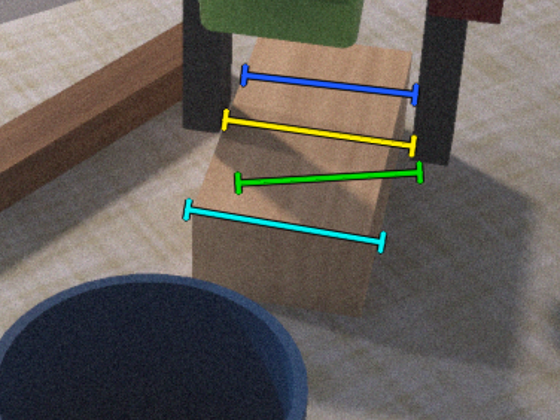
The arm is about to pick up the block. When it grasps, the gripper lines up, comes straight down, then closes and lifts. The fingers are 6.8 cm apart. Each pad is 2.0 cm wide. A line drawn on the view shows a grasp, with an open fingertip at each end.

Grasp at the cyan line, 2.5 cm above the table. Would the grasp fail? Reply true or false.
false
